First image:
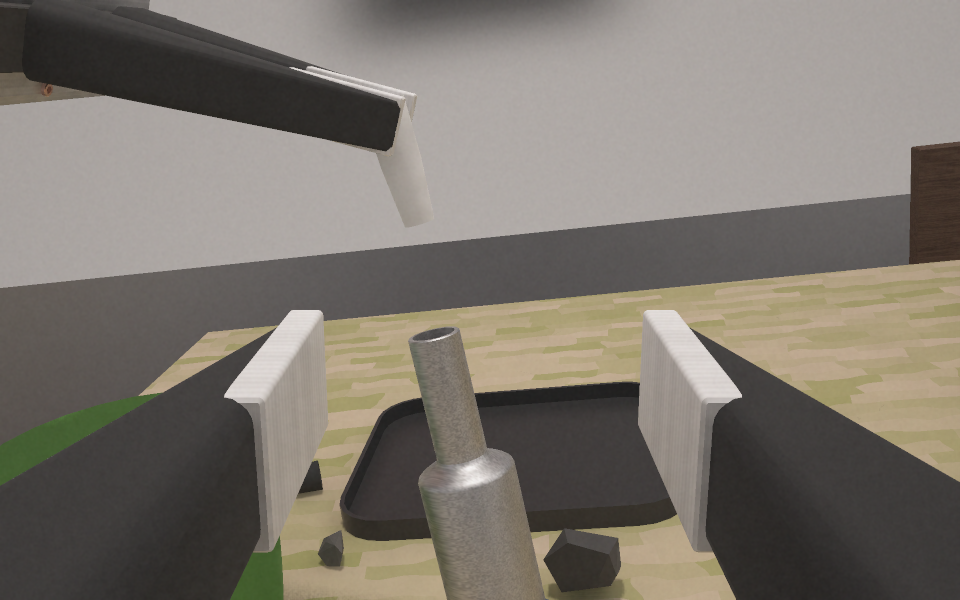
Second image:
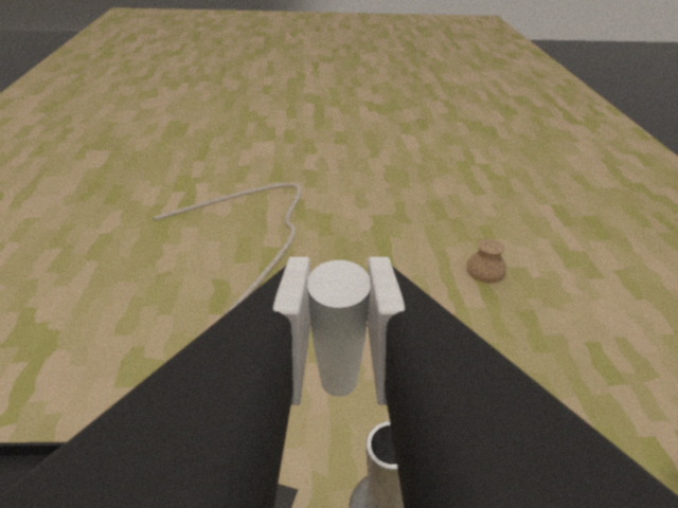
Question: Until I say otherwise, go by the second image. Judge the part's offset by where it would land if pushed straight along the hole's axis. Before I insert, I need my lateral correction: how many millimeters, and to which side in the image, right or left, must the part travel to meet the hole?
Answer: 16.7 mm, right
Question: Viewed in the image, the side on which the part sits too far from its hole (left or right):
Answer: Left
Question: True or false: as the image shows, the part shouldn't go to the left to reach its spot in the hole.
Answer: True
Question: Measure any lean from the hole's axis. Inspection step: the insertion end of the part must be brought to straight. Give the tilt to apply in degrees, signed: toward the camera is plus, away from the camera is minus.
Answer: 3°
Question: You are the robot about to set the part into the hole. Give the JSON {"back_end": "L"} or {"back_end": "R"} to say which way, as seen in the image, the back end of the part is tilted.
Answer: {"back_end": "R"}
